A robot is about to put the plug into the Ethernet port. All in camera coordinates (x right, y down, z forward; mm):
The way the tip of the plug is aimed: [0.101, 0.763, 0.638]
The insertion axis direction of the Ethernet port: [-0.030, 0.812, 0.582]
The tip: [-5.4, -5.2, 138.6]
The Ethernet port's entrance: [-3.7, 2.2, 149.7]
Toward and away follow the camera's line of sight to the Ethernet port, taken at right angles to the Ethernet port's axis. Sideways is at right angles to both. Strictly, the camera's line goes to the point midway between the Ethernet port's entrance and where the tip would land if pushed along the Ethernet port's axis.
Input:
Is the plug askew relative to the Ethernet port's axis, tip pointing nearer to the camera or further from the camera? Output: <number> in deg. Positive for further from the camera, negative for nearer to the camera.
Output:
4
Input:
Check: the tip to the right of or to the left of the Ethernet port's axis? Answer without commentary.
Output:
Left
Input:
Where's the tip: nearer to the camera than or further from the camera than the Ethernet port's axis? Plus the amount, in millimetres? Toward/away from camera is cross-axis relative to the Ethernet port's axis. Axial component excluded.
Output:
Nearer, 5 mm
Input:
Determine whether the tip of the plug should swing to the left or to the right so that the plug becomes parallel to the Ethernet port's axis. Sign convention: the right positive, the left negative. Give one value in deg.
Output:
-8
